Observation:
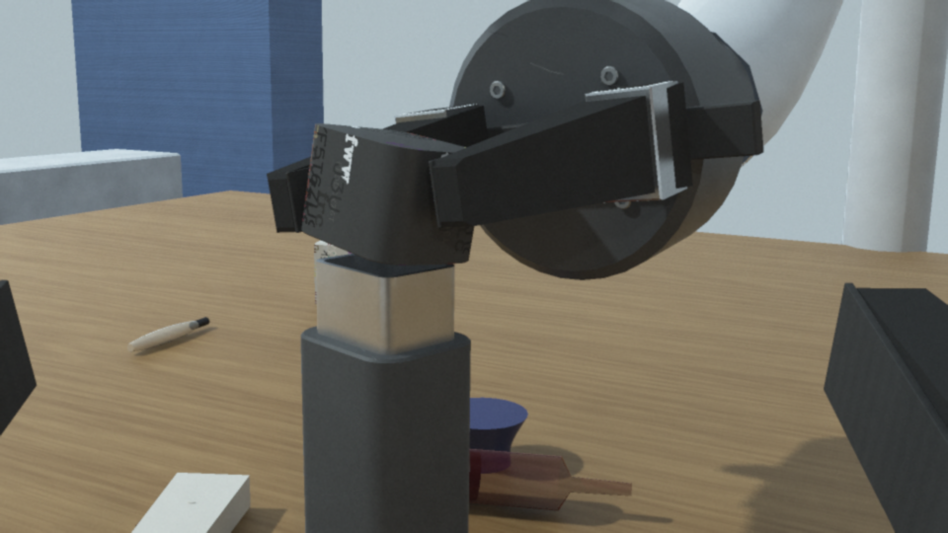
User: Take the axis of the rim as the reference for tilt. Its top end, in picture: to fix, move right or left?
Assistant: left
